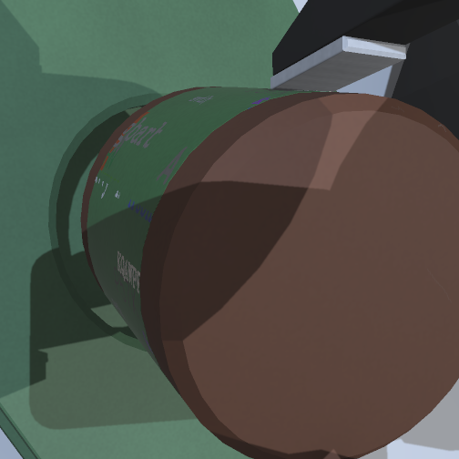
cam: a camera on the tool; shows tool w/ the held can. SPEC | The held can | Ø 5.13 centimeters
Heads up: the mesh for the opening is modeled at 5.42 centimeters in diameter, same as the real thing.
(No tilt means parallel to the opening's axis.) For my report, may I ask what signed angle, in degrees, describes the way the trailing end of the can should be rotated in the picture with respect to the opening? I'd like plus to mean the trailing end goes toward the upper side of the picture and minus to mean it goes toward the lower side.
+13.3°
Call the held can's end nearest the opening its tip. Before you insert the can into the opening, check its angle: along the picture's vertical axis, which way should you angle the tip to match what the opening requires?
Down
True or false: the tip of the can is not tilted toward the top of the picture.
False
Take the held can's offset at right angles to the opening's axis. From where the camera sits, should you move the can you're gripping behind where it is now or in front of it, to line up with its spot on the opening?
Behind
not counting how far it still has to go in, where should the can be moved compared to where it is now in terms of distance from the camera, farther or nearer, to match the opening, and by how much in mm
farther, 1.9 mm
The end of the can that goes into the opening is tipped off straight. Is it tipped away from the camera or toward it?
away
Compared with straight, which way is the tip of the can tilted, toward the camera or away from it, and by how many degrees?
Away from the camera, 12.5°
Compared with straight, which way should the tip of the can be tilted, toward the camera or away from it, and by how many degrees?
Toward the camera, 12.5°
